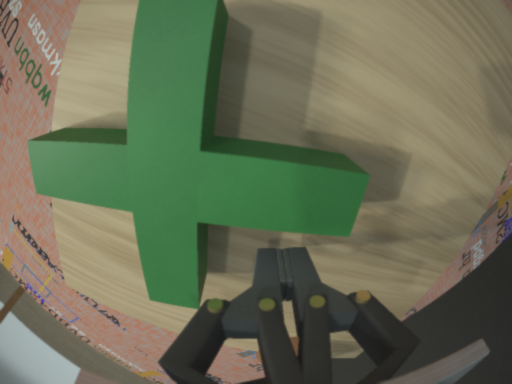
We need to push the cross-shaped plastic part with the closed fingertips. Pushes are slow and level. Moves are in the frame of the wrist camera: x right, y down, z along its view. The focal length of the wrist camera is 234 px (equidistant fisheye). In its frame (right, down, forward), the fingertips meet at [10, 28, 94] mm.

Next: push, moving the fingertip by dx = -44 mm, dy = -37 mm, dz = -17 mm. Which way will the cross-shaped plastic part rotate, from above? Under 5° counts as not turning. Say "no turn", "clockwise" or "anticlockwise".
no turn
